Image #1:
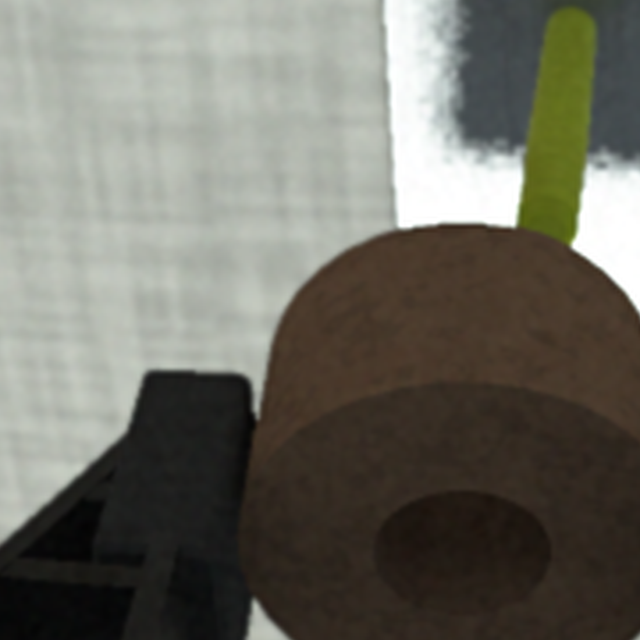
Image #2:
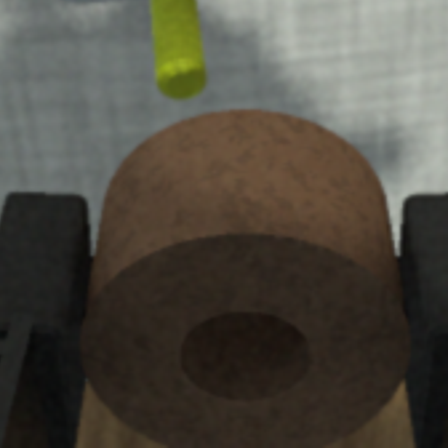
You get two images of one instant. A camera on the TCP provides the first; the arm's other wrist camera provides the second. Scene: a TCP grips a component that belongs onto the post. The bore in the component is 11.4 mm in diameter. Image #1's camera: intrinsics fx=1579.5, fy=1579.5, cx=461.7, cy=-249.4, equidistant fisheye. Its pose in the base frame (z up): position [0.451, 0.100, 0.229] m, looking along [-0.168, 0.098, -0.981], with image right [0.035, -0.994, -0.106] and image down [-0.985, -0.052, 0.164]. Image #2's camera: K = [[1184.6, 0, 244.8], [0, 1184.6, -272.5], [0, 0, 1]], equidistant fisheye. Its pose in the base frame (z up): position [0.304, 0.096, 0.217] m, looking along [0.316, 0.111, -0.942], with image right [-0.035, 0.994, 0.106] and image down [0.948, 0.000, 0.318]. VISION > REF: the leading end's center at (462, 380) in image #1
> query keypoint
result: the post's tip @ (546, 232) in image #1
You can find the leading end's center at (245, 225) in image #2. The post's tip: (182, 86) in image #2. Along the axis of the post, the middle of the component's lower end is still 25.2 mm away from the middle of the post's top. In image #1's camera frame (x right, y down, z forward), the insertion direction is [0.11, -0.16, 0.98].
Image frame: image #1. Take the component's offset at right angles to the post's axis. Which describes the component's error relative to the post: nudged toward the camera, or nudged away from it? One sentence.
It's nudged away from the camera.
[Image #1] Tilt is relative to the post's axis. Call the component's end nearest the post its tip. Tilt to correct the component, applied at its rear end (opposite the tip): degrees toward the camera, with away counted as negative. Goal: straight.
4°
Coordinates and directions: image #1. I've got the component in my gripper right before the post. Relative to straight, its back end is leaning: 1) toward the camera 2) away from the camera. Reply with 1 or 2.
2
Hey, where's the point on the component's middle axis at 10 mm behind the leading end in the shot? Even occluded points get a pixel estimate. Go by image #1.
(462, 464)
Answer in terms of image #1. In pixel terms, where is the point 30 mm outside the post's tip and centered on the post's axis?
(522, 417)
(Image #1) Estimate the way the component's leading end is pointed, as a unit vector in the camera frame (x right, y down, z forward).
[0.00, -0.24, 0.97]
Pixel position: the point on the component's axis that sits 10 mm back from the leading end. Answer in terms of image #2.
(245, 289)
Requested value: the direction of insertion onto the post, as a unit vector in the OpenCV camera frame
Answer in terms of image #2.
[-0.11, -0.32, 0.94]
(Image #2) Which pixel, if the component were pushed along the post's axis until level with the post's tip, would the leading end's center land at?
(222, 83)
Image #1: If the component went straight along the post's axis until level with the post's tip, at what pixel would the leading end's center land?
(492, 231)
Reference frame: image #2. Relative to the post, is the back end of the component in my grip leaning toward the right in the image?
No
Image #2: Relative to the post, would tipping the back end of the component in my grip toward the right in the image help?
Yes
